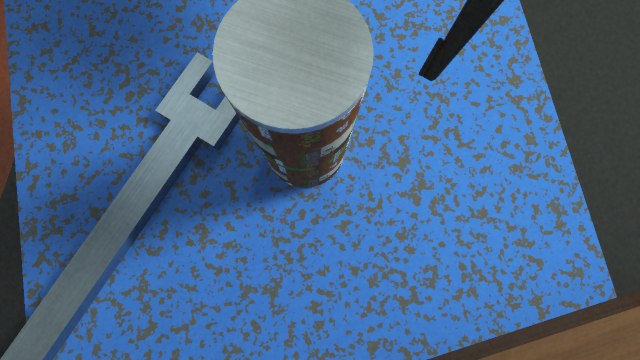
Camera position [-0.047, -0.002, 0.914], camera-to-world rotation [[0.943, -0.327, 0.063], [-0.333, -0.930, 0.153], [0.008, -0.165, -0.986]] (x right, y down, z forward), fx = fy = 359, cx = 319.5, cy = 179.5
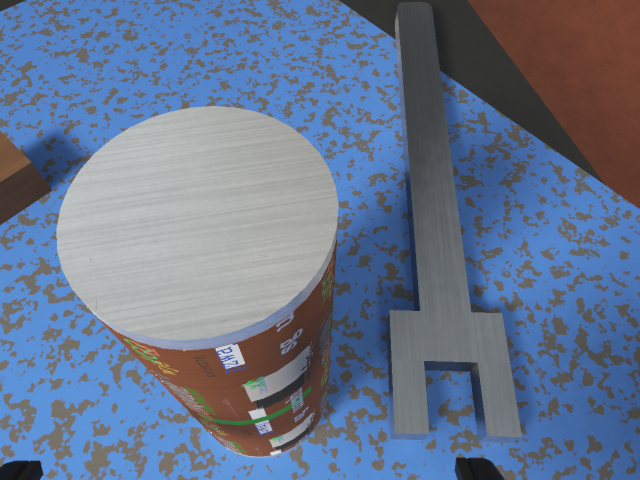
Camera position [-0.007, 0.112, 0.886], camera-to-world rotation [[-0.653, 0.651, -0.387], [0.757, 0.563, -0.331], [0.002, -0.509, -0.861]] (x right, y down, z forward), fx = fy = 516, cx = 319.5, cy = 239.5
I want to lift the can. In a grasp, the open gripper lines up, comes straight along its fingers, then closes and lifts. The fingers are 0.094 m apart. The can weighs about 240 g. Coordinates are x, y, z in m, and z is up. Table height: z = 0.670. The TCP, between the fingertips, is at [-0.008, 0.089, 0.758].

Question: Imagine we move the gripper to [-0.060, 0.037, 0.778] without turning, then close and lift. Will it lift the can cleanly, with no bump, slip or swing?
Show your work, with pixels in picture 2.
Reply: Open fingertips: [60, 157] and [413, 156]
Their height above the table: 0.108 m
Way in: clear.
The fingers overlap it by 0.042 m from their tips.
Width at the pads: 0.047 m
Once gripped, the pads press on it head-on.
Weight: about 240 g
Center of mass: [243, 331]
The pads can hold that.
Answer: Yes.

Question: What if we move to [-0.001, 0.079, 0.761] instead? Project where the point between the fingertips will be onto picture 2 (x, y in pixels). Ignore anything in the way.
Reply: [189, 457]

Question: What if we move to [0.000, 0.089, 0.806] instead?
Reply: [166, 469]
